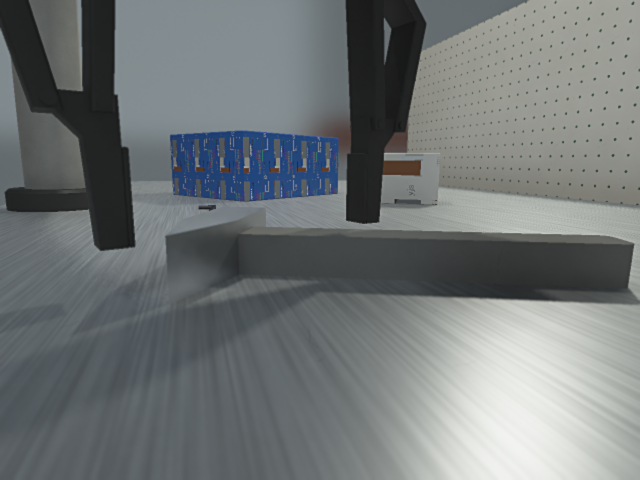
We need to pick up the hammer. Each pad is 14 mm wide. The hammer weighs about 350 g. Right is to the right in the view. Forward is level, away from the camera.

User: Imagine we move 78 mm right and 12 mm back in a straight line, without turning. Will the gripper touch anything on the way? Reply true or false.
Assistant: true
